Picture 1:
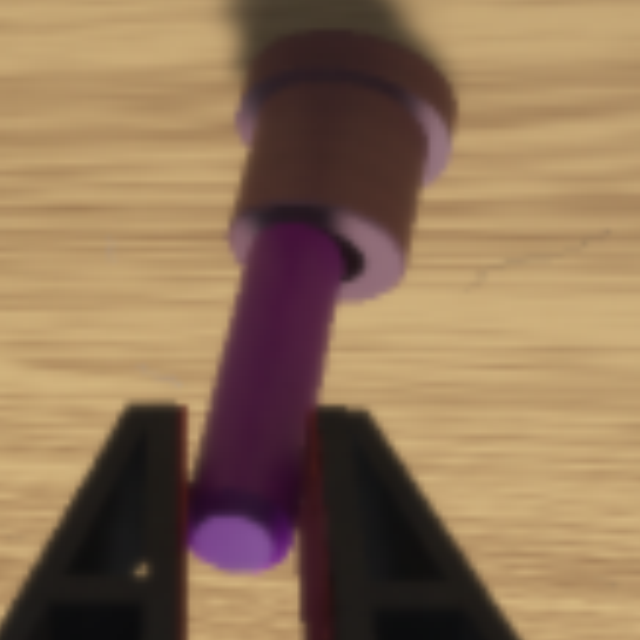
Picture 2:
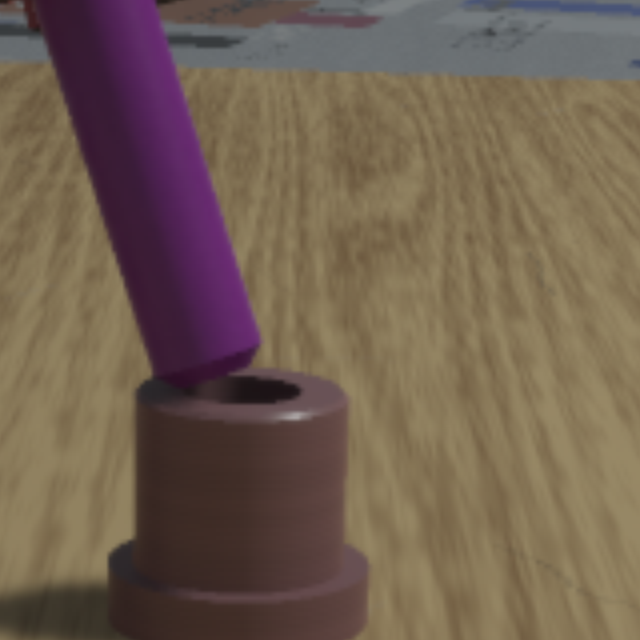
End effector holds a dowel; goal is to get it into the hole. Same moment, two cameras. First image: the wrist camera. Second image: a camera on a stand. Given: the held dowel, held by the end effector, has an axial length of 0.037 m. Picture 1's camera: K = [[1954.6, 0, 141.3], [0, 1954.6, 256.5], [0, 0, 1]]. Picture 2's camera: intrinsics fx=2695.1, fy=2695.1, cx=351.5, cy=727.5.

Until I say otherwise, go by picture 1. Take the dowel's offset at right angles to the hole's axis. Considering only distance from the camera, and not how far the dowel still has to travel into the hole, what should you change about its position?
Move it farther from the camera
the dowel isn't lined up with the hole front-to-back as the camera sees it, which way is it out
forward, toward the camera
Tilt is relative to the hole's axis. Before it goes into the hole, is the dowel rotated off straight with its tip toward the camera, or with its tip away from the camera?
It's rotated with its tip away from the camera.
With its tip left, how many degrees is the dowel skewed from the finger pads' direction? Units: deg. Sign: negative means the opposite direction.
-10
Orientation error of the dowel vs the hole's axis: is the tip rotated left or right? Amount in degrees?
1° left
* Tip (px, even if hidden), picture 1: (296, 253)
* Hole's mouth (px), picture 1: (315, 256)
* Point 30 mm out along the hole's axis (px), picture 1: (248, 553)
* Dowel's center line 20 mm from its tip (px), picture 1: (265, 396)
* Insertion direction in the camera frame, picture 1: [0.23, -0.82, 0.52]
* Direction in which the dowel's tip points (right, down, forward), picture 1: [0.19, -0.58, 0.79]
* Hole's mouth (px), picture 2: (241, 390)
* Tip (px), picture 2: (213, 376)
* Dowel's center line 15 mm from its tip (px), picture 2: (152, 184)
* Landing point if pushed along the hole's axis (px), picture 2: (213, 392)
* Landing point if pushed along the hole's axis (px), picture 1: (299, 242)
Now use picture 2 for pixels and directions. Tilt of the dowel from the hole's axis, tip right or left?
Right
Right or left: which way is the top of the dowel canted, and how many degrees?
Left, 19 degrees
